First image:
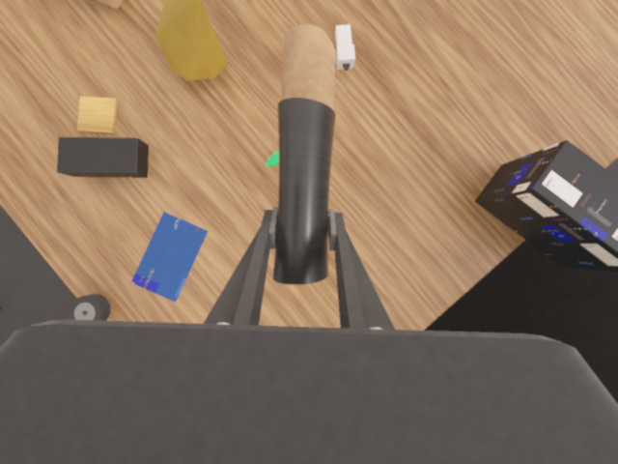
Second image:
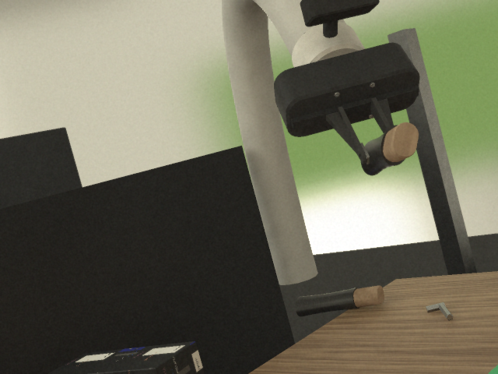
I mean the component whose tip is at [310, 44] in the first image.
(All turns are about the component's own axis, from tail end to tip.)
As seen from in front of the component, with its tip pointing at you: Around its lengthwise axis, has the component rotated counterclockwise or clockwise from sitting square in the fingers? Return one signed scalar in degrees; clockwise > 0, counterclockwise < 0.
+27

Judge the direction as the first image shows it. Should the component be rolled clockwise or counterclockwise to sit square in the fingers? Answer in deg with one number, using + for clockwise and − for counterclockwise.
+27

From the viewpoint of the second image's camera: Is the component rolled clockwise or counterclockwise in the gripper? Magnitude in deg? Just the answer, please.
Clockwise, 27°
